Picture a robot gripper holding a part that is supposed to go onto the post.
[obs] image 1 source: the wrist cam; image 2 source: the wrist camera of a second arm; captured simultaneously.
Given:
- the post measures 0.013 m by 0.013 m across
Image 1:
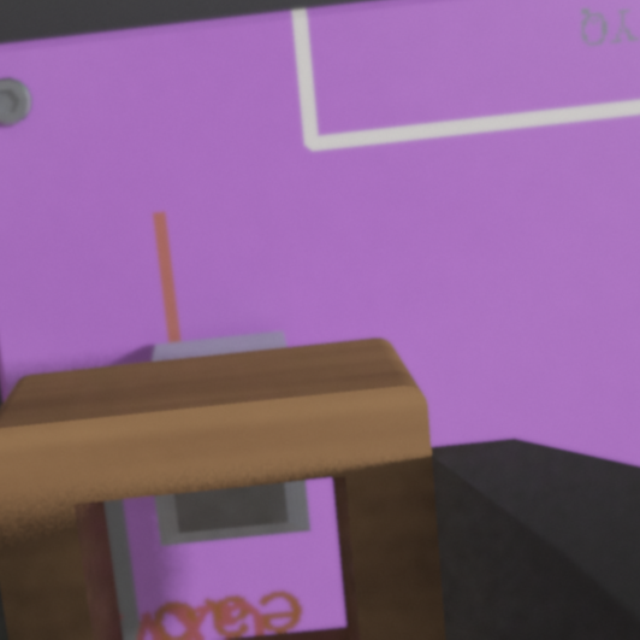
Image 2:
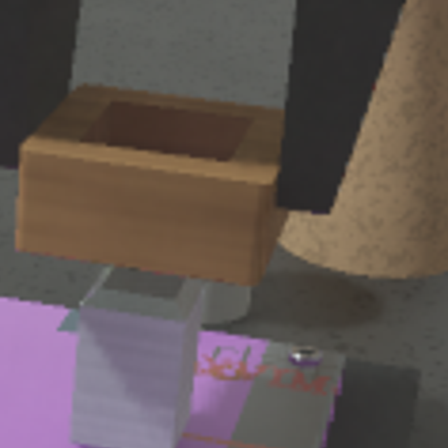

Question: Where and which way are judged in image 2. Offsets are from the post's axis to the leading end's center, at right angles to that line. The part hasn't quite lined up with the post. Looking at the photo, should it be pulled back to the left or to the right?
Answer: It should be pulled back to the left.

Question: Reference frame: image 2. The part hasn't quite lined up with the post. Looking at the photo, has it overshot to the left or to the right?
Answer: It has overshot to the right.

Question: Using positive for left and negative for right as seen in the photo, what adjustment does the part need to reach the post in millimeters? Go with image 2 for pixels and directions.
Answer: +1.0 mm

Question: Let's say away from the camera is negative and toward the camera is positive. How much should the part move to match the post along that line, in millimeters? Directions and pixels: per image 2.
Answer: +2.0 mm
